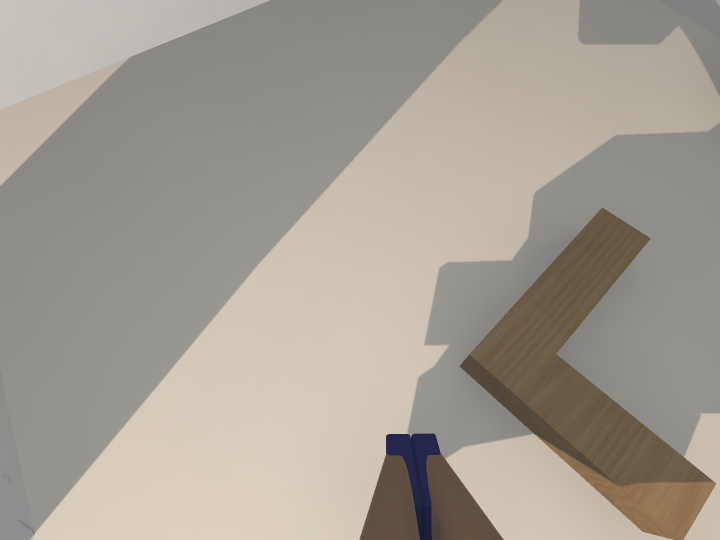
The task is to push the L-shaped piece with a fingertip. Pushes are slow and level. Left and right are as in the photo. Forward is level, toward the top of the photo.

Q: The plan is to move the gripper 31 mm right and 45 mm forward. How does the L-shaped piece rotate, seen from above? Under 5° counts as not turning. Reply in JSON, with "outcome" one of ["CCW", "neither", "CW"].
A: {"outcome": "CW"}

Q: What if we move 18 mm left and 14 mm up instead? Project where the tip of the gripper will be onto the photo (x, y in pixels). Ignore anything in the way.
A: [352, 460]
